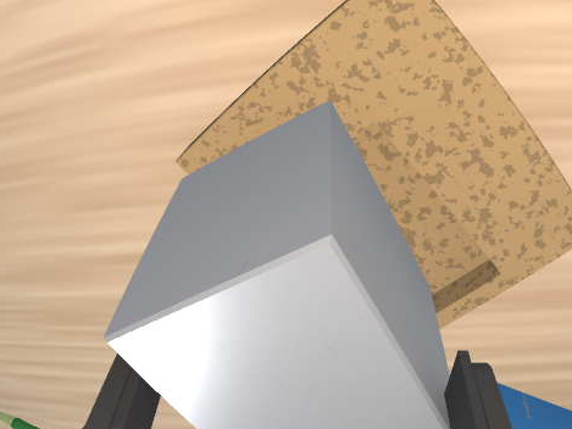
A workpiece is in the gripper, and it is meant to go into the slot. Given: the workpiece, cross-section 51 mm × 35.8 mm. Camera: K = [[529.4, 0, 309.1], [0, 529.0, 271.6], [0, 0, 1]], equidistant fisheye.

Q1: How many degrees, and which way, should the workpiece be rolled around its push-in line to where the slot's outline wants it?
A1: 14° counterclockwise.
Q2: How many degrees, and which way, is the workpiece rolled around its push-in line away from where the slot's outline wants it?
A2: 14° clockwise.
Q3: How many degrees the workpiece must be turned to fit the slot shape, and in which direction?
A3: 14° counterclockwise
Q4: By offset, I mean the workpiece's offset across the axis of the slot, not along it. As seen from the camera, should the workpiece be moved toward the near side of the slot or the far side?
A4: far
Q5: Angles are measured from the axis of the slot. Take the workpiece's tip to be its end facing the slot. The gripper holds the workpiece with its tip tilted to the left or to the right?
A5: The tip is tilted to the left.
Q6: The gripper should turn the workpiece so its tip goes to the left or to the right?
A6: So the tip goes to the right.
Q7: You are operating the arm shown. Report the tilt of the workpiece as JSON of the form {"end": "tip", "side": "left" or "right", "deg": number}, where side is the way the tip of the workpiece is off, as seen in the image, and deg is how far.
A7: {"end": "tip", "side": "left", "deg": 5}
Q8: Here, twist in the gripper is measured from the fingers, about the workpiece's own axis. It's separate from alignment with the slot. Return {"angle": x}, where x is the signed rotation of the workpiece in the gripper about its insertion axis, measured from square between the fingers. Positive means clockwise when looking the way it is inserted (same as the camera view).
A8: {"angle": -31}
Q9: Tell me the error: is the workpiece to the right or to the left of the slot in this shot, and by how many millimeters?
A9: To the left, 17 millimeters
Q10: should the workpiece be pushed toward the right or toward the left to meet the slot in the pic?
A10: toward the right
